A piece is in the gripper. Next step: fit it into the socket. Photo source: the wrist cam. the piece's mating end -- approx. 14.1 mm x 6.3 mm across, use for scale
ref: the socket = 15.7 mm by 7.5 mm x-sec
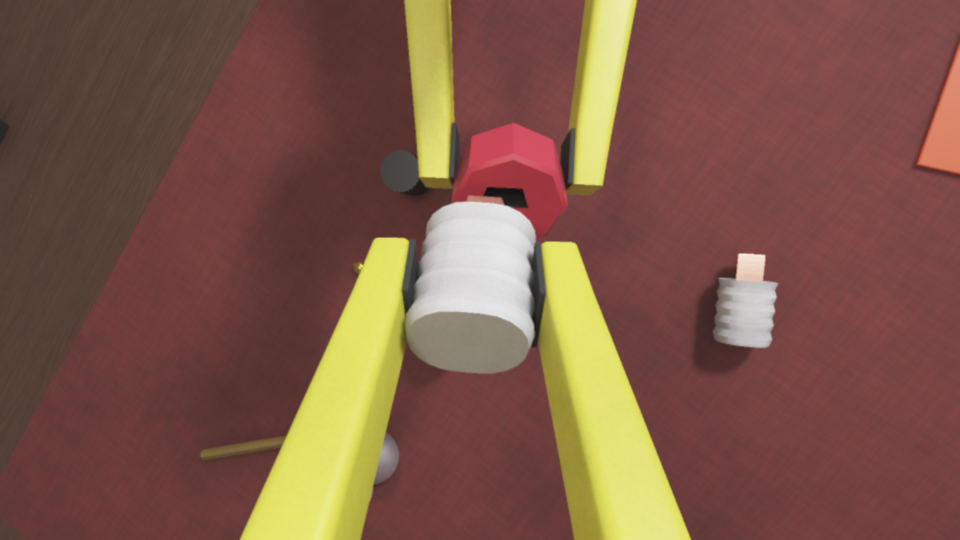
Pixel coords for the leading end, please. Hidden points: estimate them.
(484, 204)
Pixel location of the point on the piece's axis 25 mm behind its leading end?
(477, 263)
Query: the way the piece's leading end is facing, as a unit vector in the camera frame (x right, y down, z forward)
[0.08, -0.72, 0.69]
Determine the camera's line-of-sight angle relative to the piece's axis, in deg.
39.1°
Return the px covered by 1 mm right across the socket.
3.2
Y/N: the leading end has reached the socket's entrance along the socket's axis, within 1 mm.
No
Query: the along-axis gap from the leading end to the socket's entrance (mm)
4.6 mm
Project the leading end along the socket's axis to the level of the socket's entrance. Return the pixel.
(485, 195)
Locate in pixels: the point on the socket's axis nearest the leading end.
(504, 206)
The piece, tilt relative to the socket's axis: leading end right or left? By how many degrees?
Right, 2.2°
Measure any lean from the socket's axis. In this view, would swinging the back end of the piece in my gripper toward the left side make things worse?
Yes
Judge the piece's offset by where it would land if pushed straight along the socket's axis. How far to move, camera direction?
0.6 mm away from the camera.
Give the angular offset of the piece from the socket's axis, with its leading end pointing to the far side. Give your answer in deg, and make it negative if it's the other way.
-0.8
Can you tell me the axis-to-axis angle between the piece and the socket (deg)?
2.3°
